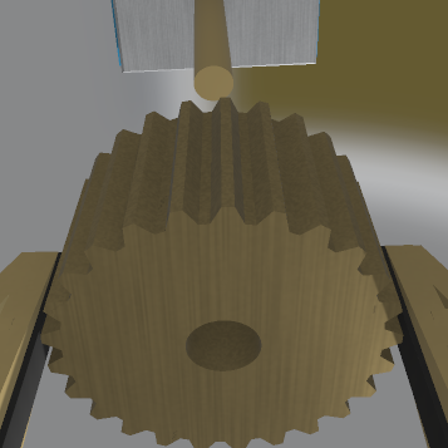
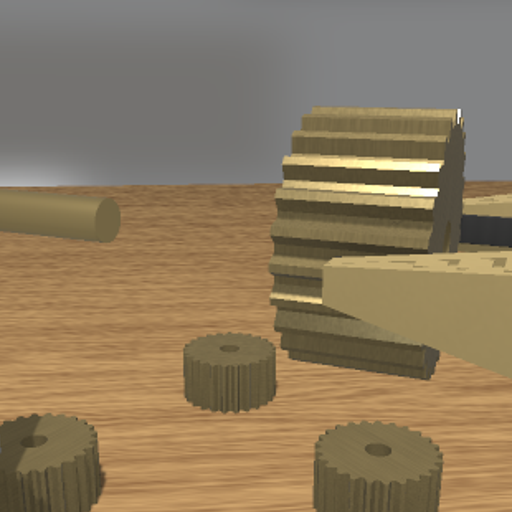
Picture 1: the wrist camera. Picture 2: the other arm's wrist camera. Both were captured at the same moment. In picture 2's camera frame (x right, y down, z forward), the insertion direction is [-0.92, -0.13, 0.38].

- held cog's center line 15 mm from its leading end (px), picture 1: (223, 306)
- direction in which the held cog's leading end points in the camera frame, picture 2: [-0.93, -0.12, 0.35]
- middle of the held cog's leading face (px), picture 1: (221, 218)
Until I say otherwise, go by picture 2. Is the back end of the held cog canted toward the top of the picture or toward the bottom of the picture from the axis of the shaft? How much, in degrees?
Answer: up, 0.5°
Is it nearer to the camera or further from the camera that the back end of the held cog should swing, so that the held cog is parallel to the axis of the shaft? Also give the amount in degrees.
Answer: nearer, 1.8°
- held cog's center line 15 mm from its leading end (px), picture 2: (409, 244)
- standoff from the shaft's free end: 37.9 mm
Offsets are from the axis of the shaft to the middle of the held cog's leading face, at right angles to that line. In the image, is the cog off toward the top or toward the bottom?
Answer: Top
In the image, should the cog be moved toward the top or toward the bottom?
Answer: Bottom
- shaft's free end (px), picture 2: (108, 220)
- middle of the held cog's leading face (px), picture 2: (312, 236)
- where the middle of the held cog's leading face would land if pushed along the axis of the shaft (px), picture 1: (214, 87)
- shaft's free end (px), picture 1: (213, 83)
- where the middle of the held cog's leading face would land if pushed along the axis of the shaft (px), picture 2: (107, 216)
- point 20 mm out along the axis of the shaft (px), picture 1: (217, 141)
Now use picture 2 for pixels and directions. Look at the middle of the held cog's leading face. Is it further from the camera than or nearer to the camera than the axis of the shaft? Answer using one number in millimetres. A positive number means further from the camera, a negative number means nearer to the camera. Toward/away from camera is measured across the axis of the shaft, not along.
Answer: -0.2
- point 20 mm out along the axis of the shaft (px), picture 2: (209, 230)
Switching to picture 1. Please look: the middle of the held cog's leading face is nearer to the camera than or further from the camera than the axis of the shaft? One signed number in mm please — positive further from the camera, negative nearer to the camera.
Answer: 0.8
